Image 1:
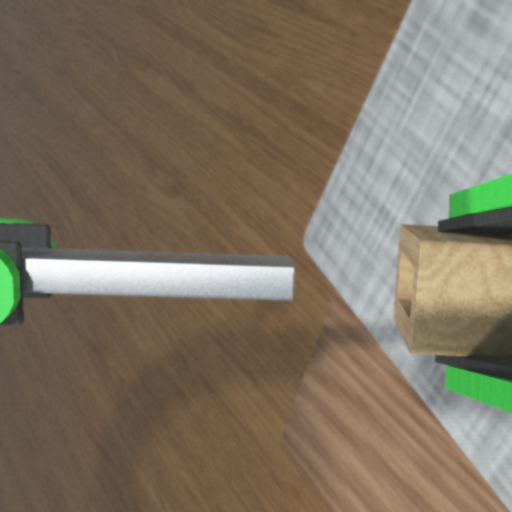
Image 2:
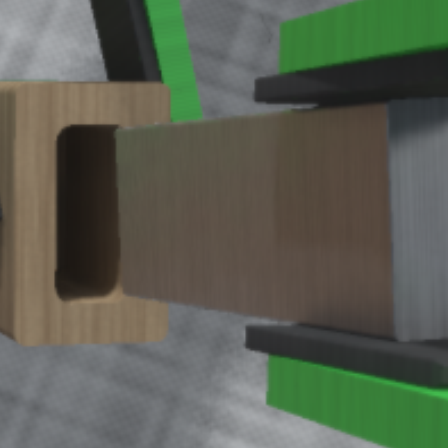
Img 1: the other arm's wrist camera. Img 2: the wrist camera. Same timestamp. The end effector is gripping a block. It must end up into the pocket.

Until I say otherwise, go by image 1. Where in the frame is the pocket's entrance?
(405, 283)
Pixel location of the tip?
(291, 277)
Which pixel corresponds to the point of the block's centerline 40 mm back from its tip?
(69, 270)
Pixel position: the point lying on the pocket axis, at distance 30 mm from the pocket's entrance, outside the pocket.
(242, 274)
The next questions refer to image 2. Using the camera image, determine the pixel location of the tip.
(145, 210)
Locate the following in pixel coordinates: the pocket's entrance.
(92, 214)
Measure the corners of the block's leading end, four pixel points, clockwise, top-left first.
(114, 128), (167, 125), (175, 292), (122, 296)
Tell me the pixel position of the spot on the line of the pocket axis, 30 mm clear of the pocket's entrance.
(174, 235)
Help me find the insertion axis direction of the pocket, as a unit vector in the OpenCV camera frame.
[-0.21, -0.11, 0.97]
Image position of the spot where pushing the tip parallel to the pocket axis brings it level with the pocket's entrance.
(90, 198)
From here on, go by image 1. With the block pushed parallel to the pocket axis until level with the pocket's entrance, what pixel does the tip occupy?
(406, 283)
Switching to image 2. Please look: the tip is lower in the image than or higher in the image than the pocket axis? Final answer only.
higher
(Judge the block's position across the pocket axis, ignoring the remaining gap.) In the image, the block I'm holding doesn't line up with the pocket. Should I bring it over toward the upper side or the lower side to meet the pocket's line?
lower
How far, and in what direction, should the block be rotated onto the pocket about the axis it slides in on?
2 degrees clockwise
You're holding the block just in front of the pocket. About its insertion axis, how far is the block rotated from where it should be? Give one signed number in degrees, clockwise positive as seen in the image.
-2°
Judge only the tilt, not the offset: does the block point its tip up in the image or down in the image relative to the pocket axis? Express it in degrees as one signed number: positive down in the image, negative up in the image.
4
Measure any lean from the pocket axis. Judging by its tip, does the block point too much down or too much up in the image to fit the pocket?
down
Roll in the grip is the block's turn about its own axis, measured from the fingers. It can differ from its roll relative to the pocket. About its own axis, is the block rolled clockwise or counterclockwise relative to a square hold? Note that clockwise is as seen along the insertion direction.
counterclockwise
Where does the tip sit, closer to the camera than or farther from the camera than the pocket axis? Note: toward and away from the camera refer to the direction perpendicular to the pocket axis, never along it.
closer
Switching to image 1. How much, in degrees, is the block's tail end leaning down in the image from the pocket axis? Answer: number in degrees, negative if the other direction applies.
1
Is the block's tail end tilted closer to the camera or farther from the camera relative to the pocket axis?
closer
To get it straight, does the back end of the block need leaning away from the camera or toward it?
Away from the camera
